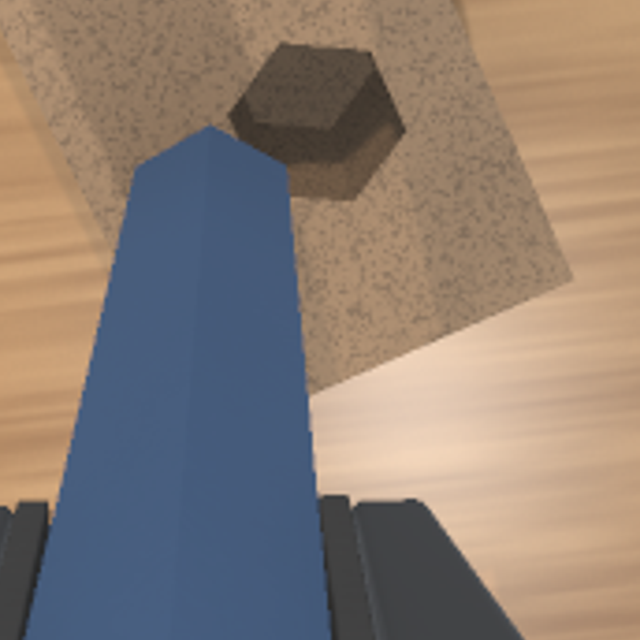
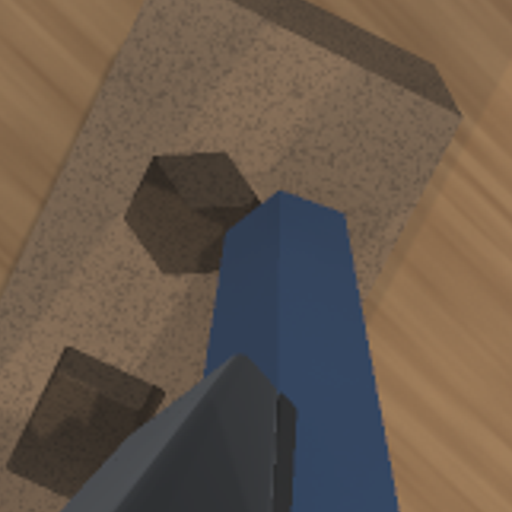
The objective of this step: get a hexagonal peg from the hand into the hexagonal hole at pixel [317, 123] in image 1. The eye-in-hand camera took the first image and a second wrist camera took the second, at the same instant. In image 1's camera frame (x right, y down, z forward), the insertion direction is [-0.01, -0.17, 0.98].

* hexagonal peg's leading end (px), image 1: (211, 207)
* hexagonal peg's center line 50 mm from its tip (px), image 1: (200, 377)
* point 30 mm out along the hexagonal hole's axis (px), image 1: (335, 187)
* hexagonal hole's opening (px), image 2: (194, 214)
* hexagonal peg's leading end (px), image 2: (290, 255)
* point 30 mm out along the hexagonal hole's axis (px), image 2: (171, 273)
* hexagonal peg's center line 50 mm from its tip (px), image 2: (293, 385)
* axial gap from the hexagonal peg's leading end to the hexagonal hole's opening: 6.7 mm
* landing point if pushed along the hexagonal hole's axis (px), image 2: (291, 242)
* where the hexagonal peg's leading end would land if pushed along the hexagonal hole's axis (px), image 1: (211, 192)
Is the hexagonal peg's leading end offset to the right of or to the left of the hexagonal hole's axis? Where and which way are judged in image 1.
left
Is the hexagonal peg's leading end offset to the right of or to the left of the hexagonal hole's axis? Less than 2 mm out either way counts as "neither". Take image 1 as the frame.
left
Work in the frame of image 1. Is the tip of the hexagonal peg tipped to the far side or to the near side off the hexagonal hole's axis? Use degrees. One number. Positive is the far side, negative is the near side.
-2
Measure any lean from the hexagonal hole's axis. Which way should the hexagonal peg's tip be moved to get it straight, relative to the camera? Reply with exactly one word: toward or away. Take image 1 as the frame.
away
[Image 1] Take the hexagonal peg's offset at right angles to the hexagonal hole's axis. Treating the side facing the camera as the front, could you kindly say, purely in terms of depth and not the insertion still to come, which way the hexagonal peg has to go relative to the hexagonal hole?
Toward the front
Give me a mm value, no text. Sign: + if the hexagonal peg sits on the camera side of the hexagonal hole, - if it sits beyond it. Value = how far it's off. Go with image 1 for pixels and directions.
-7.9
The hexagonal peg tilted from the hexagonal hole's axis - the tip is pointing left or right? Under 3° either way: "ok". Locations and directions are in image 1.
ok
